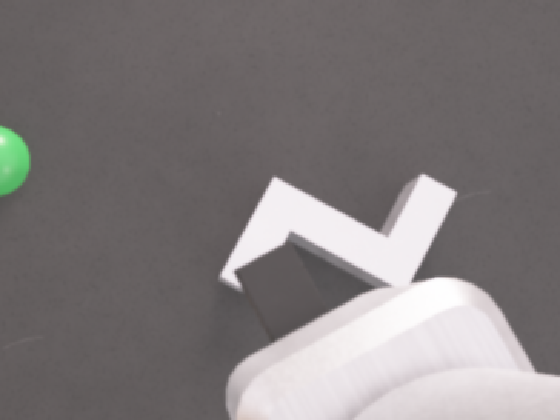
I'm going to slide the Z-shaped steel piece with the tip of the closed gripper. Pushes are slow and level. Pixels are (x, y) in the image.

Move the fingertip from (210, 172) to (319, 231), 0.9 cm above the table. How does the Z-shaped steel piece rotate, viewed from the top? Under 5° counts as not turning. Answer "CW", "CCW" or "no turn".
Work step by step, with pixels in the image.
In the image, it goes mostly right.
The center of mass is at (333, 237).
The push's line passes through the center of mass.
Pushing right, through the center of mass, slides it with almost no turn.
Answer: no turn
